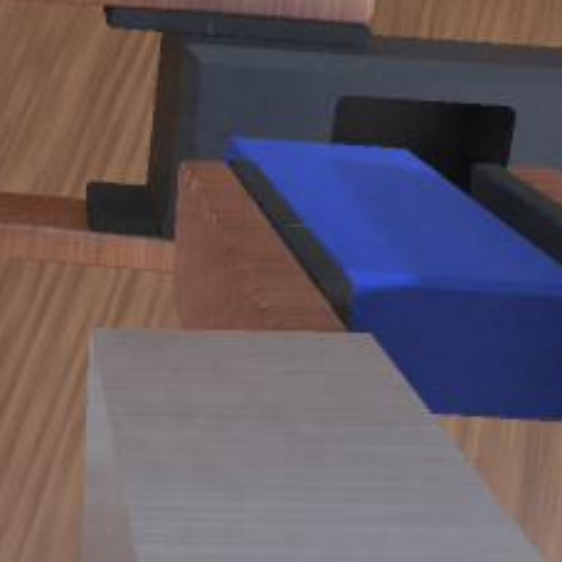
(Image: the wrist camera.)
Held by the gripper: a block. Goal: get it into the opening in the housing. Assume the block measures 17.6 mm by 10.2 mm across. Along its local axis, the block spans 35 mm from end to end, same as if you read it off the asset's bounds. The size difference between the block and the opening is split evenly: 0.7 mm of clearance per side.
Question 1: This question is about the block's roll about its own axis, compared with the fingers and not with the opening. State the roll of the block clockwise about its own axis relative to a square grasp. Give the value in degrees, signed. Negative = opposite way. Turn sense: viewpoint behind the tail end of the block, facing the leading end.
3.8

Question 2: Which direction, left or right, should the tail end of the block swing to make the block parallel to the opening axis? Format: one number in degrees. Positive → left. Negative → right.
1.1

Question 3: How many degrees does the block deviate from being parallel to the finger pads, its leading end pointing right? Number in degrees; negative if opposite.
-1.9

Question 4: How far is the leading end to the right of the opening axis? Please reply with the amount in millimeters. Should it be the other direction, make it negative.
-14.7

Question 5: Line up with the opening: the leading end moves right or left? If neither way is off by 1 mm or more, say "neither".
right

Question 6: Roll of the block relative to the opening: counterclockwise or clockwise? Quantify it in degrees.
clockwise, 0.6°

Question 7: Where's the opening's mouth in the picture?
(419, 153)

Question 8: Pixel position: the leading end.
(309, 191)

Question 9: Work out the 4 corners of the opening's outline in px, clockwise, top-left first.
(337, 94), (517, 106), (500, 212), (323, 200)

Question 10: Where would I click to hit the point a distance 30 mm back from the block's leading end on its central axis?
(432, 322)

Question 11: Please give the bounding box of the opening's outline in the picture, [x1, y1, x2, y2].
[323, 94, 517, 212]

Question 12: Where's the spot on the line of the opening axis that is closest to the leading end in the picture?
(462, 185)

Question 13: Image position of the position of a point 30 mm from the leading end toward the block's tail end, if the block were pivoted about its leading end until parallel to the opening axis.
(424, 317)
